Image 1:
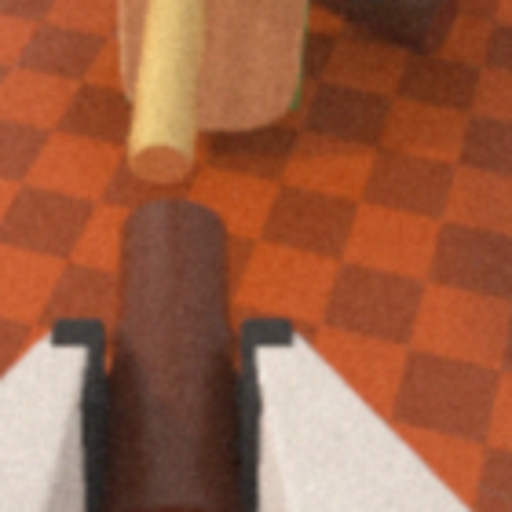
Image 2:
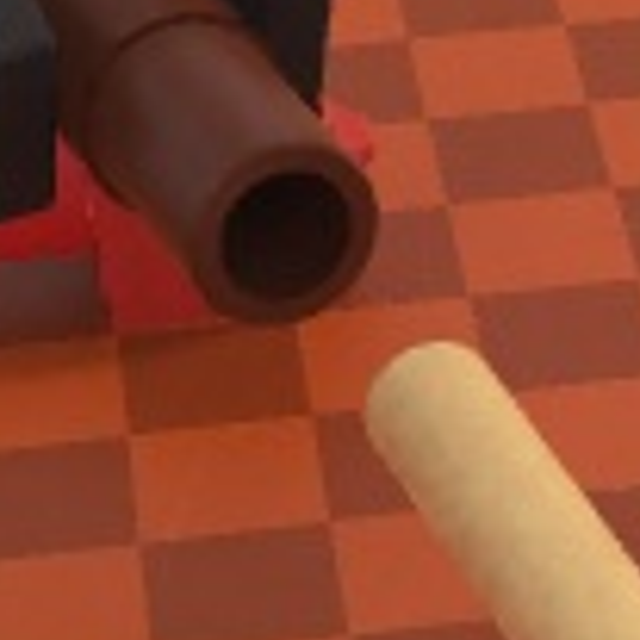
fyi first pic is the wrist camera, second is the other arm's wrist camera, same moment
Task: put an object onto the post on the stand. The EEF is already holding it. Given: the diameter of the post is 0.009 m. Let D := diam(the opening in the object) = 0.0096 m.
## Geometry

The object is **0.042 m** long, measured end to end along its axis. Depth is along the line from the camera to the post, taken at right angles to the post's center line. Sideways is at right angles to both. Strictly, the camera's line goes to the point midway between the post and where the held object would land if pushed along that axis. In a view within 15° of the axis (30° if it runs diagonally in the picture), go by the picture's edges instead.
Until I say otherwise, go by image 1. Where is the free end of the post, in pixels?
(159, 163)
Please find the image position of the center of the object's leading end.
(173, 235)
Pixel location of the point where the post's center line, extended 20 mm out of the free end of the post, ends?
(148, 273)
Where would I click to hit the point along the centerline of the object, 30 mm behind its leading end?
(172, 437)
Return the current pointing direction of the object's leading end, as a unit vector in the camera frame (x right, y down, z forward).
[0.00, -0.81, 0.59]
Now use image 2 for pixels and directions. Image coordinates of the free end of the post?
(425, 397)
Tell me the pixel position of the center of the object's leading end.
(286, 236)
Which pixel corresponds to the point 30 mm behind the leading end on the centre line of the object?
(119, 40)
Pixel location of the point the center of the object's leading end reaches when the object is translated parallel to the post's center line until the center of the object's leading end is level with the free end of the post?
(375, 362)
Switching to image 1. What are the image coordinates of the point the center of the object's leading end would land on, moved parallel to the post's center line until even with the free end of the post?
(182, 145)
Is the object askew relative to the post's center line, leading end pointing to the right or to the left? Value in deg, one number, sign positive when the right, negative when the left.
-4
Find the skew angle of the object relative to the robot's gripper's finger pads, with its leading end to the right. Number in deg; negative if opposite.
0
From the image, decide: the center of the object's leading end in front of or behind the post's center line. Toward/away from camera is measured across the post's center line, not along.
In front
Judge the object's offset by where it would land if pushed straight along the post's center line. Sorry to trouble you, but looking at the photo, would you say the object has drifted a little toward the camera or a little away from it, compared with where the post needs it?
toward
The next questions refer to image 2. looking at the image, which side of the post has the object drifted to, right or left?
left
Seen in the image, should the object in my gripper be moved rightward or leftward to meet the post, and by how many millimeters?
Rightward, 1.4 mm
